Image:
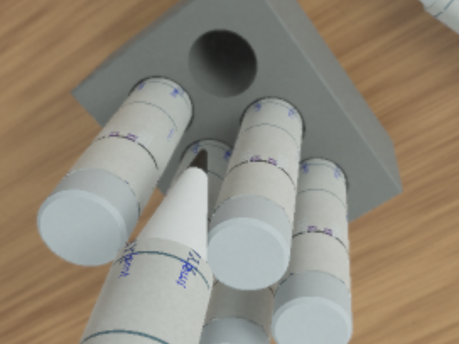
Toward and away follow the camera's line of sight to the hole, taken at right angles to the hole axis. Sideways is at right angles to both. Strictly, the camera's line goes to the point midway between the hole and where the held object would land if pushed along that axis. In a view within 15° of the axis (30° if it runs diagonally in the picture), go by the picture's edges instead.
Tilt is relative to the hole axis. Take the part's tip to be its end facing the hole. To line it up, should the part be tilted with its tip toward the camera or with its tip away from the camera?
Tilt it 10° with its tip away from the camera.
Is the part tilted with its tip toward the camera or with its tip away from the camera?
It's tilted 10° with its tip toward the camera.
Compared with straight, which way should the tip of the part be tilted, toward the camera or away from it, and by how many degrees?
Away from the camera, 10°
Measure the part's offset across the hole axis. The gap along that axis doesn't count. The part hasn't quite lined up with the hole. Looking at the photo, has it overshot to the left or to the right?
It has overshot to the right.
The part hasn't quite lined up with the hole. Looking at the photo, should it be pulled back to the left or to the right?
It should be pulled back to the left.
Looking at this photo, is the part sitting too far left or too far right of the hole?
It's sitting too far right.
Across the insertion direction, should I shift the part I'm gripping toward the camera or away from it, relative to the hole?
I should shift it toward the camera.
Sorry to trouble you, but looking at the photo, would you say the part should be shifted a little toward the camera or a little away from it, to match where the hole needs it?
toward
